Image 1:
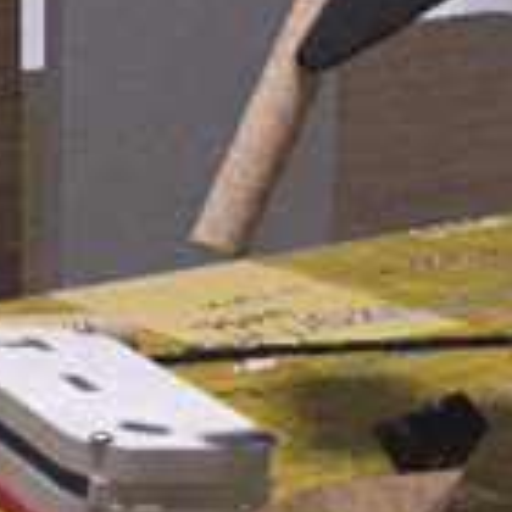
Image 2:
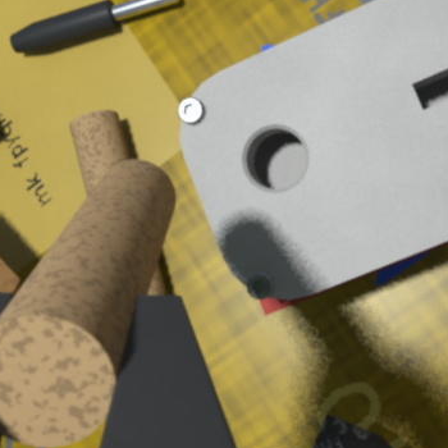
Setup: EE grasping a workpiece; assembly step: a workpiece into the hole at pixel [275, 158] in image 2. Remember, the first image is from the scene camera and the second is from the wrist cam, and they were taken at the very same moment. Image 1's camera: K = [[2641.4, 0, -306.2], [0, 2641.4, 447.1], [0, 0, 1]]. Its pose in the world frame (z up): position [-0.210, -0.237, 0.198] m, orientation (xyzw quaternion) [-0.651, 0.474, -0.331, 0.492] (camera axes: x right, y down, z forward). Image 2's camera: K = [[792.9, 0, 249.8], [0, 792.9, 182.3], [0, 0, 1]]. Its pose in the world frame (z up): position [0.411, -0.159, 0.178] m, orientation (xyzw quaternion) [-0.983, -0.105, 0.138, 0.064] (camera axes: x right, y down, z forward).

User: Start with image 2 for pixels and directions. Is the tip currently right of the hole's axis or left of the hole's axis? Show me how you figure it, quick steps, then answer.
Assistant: Tip at (136, 198), hole at (275, 158)
Gap along the axis ≈ 44.5 mm
Pushed straight in, it lands at (211, 205)
Its miss has a component of 63.5 px left
Scale that way ≈ 4.63 px/mm
Offset = 63.5 / 4.63 = 13.7 mm
Final answer: Left
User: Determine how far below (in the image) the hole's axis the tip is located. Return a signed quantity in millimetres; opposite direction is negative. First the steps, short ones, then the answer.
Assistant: Tip at (136, 198), hole at (275, 158)
Gap along the axis ≈ 44.5 mm
Pushed straight in, it lands at (211, 205)
Its miss has a component of 45.7 px down in the image
Scale that way ≈ 4.75 px/mm
Offset = 45.7 / 4.75 = 9.6 mm
Final answer: 9.6
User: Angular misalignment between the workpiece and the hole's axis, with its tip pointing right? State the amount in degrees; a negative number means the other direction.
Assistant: -12
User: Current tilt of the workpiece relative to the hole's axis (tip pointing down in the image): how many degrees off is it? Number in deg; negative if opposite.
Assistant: -18
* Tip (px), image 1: (216, 250)
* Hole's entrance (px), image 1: (145, 426)
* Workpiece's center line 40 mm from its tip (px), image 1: (292, 81)
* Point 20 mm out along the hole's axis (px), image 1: (156, 341)
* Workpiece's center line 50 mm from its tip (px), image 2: (65, 338)
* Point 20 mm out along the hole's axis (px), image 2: (254, 149)
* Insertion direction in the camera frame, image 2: [0.22, 0.05, 0.97]
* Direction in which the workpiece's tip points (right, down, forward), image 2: [0.00, -0.25, 0.97]
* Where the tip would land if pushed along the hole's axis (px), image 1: (191, 446)
